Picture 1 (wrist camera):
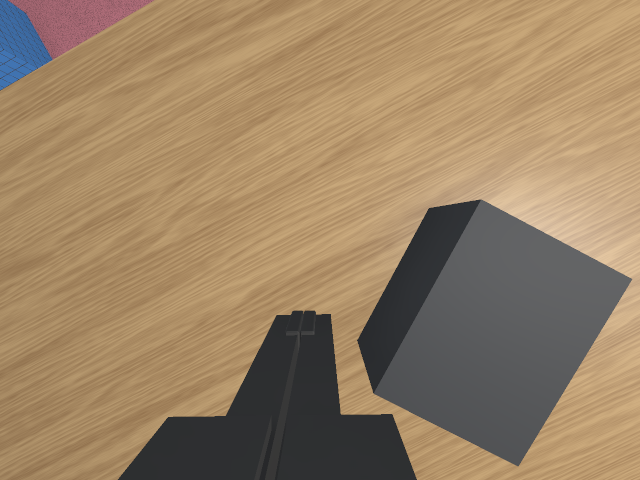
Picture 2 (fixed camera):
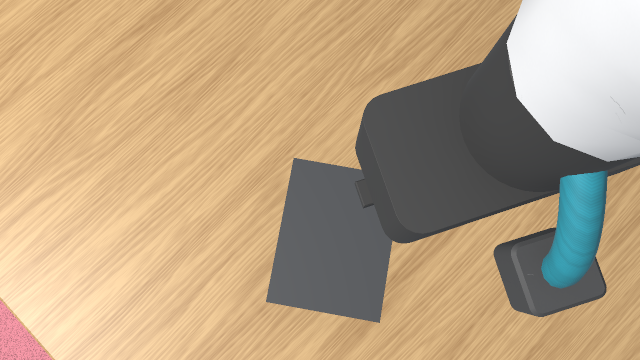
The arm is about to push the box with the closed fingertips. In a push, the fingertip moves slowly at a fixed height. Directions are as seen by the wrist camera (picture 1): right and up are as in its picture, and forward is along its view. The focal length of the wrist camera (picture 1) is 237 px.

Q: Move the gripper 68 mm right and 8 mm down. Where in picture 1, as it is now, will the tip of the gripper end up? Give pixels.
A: (436, 349)

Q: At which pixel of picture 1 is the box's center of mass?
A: (466, 316)

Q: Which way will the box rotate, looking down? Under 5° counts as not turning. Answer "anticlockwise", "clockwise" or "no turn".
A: anticlockwise

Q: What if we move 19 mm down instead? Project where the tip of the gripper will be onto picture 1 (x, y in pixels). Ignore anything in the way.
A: (304, 368)
